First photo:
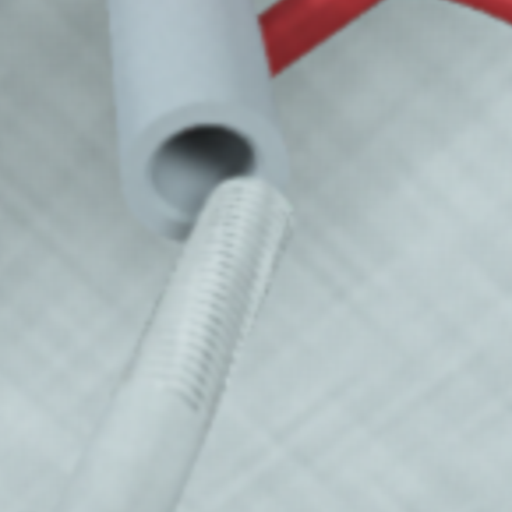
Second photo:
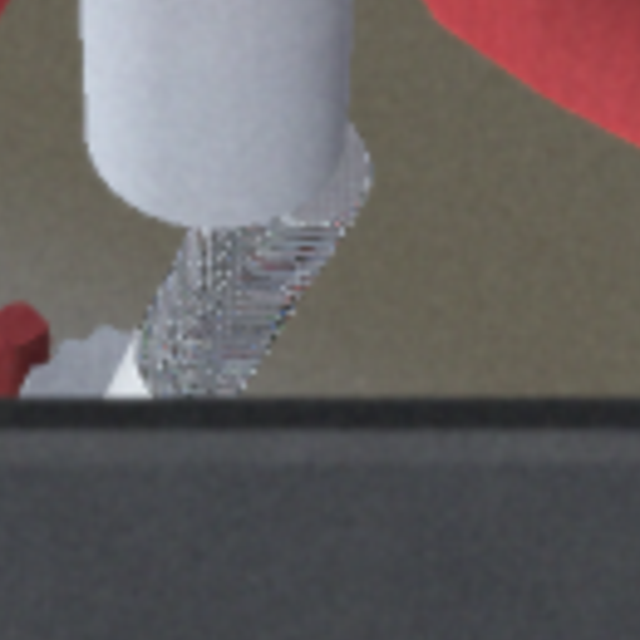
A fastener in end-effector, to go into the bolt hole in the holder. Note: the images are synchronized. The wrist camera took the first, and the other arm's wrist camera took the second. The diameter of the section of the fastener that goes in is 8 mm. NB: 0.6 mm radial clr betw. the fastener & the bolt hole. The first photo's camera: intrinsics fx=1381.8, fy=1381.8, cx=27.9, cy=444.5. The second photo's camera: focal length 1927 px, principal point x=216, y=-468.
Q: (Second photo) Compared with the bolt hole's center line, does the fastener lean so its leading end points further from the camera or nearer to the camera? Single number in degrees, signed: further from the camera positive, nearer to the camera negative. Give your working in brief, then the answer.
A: Leading end at x=306, y=157
30 mm back along its center line: x=185, y=366
If it were straight, that would be at x=295, y=496
The difference has a component of 107.2 px further from the camera
At about 13.74 px/mm, that's 107.2 / 13.74 = 7.8 mm
Its rear end leans asin(7.8 / 30) = 15° that way, so its leading end points nearer to the camera
Final answer: -15
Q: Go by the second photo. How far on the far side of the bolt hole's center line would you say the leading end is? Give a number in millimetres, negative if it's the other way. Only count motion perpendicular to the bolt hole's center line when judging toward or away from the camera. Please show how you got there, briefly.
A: The second photo: leading end at x=306, y=157, bolt hole at x=216, y=124
The first photo: leading end at x=250, y=214, bolt hole at x=204, y=175
Let g be the gap along the axis, d the offset away from the second photo's camera, and s the offset to the right in the second photo
s ≈ 5.0 mm
In the second photo it looks 1.8 mm out along the axis: 0.69 g - 0.72 d + 0.02 s = 1.8
In the first photo it looks 4.0 mm out along the axis: 0.57 g + 0.46 d + 0.68 s = 4.0
Solving: g = 1.7 mm, d = -0.8 mm
Final answer: -0.8
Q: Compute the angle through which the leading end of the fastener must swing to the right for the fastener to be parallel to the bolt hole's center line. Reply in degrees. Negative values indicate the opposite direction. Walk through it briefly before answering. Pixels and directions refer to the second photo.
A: Leading end at x=306, y=157
30 mm back along its center line: x=185, y=366
If it were straight, that would be at x=295, y=496
The difference has a component of 112.9 px to the left
At about 15.39 px/mm, that's 112.9 / 15.39 = 7.3 mm
Its rear end leans asin(7.3 / 30) = 14° that way, so its leading end points to the right
Final answer: -14
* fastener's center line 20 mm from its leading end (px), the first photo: x=184, y=358
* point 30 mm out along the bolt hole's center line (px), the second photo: x=216, y=467
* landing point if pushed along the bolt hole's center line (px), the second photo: x=306, y=137
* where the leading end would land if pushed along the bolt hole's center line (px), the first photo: x=248, y=203
